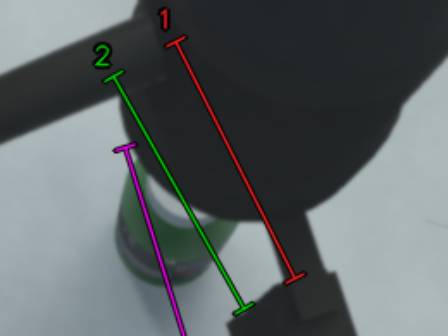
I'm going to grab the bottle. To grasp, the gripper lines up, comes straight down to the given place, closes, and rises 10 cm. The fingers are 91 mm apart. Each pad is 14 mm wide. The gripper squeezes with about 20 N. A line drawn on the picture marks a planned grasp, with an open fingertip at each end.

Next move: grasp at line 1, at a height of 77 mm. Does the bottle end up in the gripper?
No.
